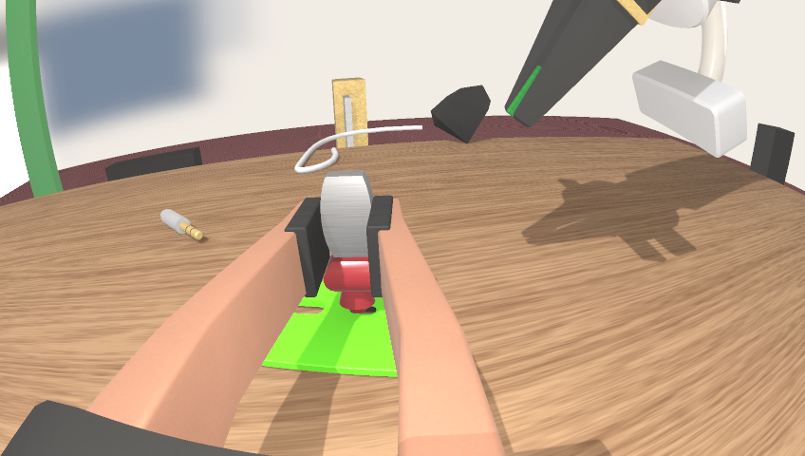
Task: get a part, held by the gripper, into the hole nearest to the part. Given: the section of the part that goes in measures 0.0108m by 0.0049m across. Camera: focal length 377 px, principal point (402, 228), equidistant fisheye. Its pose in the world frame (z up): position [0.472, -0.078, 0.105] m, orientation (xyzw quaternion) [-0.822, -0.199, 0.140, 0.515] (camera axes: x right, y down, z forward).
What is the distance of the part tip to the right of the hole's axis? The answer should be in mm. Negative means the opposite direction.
-2.1
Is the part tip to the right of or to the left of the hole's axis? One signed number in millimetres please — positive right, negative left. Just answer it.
-2.1
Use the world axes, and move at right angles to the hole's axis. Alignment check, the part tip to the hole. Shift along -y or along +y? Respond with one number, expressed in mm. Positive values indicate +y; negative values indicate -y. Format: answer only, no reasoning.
2.5
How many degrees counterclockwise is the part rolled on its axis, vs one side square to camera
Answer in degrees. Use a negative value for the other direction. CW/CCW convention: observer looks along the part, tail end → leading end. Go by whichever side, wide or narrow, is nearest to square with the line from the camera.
-10
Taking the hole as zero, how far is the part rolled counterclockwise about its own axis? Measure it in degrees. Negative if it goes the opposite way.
3
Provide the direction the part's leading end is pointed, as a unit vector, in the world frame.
[0.00, 0.00, -1.00]
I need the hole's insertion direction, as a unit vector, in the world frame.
[0.00, 0.00, -1.00]
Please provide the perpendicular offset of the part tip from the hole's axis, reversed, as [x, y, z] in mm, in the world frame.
[0.7, 2.5, 0.0]
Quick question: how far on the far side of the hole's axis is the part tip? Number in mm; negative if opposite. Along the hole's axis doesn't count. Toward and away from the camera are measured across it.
-1.6
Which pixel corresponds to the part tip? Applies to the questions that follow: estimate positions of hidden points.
(358, 311)
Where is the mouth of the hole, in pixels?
(363, 309)
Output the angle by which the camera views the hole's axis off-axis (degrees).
53 degrees
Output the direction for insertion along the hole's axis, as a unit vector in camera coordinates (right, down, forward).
[0.03, 0.90, 0.43]
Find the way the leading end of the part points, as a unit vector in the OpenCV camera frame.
[0.03, 0.90, 0.43]
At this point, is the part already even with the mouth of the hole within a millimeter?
yes
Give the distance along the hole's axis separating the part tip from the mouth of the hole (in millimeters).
0.7 mm
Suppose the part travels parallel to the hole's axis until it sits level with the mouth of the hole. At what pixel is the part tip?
(358, 312)
